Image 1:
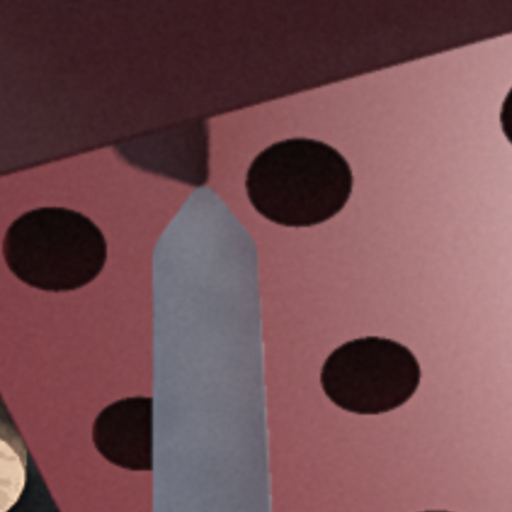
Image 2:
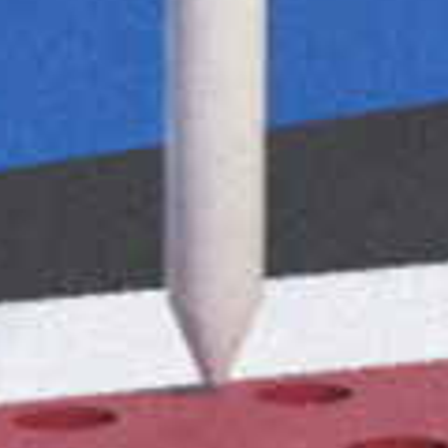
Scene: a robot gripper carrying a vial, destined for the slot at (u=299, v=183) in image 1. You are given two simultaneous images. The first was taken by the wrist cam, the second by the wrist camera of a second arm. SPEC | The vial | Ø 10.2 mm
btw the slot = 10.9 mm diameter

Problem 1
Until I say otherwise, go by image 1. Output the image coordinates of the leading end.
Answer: (203, 196)
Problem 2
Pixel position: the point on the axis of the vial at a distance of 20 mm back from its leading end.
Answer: (207, 333)
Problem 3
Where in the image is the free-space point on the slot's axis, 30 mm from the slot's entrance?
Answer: (309, 372)
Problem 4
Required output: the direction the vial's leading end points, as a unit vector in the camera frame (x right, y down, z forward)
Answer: [-0.02, -0.66, 0.75]
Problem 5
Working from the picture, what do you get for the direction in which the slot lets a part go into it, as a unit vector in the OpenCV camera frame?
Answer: [0.00, -0.59, 0.81]
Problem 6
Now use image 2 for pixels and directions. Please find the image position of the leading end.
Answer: (213, 381)
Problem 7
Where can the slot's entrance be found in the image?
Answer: (303, 394)
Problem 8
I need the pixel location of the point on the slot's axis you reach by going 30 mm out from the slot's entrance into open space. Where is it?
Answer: (299, 117)
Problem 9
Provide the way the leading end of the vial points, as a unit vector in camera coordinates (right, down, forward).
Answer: [-0.03, 0.96, 0.27]
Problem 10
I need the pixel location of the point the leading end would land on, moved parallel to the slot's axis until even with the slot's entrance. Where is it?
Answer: (214, 397)
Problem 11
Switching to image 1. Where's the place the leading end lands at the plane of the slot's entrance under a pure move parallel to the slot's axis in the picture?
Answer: (204, 186)
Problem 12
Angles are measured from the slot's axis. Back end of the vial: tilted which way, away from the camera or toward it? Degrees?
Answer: Away from the camera, 5°
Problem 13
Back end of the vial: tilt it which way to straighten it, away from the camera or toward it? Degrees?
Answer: Toward the camera, 5°
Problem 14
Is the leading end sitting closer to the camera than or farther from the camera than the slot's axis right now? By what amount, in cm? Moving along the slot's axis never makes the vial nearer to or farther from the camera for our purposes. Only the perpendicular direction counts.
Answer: 0.0 cm
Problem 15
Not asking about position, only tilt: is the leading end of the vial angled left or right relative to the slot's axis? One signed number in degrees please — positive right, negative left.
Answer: -1
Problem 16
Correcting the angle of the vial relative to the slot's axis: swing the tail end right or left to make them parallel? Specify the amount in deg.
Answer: 1° left
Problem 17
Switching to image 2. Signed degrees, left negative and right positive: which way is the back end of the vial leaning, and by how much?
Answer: +2°
